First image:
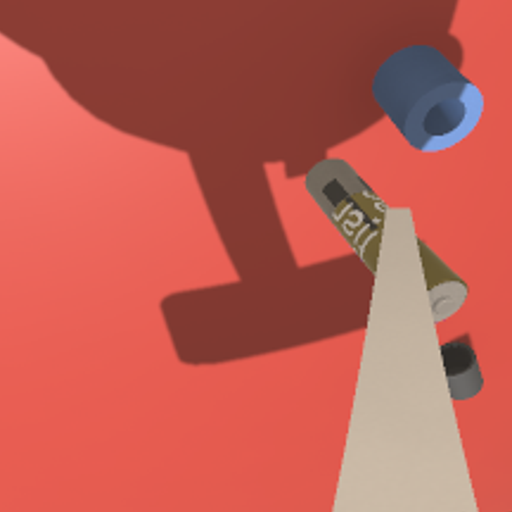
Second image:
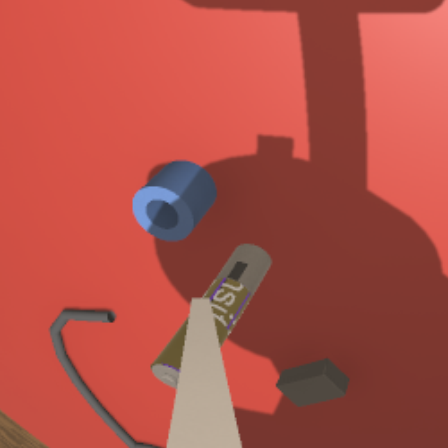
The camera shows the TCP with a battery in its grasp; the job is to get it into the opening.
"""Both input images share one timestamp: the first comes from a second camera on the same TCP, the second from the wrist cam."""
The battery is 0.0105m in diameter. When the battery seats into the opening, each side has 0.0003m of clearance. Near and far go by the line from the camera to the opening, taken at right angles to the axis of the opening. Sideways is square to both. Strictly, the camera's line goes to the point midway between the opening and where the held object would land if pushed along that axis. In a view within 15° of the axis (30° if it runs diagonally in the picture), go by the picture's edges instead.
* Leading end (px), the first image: [328, 177]
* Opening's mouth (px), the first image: [444, 117]
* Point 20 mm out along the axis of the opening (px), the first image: [489, 165]
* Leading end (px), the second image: [253, 256]
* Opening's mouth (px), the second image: [162, 214]
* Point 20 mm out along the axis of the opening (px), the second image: [128, 249]
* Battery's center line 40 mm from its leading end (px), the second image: [180, 365]
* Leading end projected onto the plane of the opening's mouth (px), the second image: [263, 237]
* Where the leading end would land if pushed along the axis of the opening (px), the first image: [313, 151]
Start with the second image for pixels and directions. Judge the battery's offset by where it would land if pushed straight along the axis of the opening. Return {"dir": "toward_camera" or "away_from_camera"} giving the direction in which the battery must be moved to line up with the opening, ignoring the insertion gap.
{"dir": "away_from_camera"}
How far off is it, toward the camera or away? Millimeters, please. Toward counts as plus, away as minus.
+14.2 mm
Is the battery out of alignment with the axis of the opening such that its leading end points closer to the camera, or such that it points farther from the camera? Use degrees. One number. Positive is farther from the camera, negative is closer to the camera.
-8
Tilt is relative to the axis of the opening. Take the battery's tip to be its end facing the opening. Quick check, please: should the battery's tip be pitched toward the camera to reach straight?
No
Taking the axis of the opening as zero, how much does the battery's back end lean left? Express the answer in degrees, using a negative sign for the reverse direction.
0
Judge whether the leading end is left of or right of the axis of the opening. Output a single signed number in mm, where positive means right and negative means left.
+28.5
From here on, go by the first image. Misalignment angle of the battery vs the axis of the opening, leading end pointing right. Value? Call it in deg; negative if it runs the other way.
-7
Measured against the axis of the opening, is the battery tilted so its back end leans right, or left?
Right
